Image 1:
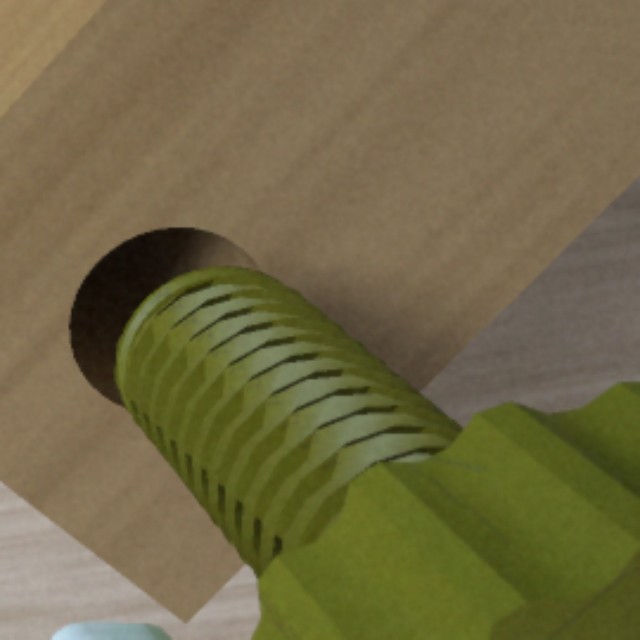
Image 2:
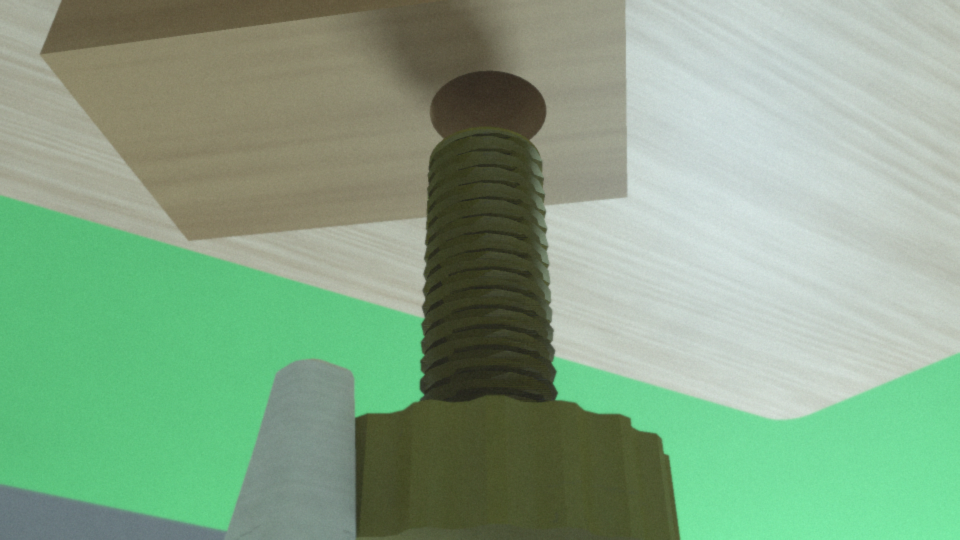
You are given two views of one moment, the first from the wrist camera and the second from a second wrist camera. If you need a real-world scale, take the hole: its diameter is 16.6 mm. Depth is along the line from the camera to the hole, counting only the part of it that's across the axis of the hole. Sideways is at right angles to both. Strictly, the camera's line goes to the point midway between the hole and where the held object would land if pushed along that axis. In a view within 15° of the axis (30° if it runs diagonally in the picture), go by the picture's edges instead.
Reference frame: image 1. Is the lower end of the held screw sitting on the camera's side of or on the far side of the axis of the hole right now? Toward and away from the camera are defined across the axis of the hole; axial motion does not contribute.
camera's side
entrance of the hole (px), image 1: (170, 322)
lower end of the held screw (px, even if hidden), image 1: (214, 357)
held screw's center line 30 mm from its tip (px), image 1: (436, 584)
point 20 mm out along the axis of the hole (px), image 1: (286, 442)
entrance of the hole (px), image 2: (488, 114)
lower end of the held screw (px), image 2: (485, 162)
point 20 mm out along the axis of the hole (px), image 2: (489, 228)
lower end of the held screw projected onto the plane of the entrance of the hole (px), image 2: (484, 117)
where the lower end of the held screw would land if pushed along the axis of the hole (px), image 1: (170, 312)
